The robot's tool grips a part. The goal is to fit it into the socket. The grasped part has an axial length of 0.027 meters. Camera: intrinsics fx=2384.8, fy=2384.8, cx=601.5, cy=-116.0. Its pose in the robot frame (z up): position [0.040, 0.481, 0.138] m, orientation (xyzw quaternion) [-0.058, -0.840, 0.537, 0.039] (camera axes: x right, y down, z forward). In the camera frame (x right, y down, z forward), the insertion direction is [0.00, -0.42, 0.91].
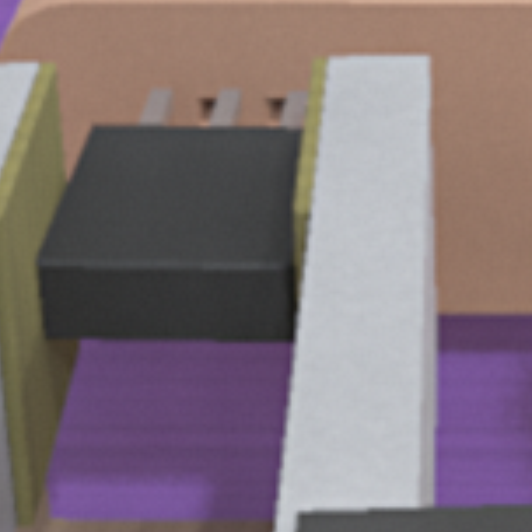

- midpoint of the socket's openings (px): (281,113)
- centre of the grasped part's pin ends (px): (231,98)
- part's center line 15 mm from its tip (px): (196,205)
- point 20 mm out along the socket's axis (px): (244,263)
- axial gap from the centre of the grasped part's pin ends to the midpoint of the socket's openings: 1.8 mm
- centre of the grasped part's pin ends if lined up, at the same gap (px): (278,126)
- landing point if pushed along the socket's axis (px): (235,86)
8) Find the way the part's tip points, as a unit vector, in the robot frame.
[-0.16, -0.99, -0.01]
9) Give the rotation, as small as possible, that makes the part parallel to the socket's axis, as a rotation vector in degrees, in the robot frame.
[-1, 0, 1]
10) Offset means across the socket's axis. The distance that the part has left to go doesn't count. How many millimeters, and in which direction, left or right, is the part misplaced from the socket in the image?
3.9 mm, left
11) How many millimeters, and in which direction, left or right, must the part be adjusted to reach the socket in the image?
3.9 mm, right
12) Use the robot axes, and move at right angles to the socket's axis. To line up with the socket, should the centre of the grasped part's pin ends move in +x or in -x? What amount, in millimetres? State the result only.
3.3 mm -x
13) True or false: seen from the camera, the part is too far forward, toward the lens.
True
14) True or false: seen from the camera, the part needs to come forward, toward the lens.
False
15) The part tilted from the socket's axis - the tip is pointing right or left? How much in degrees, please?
1.0° right
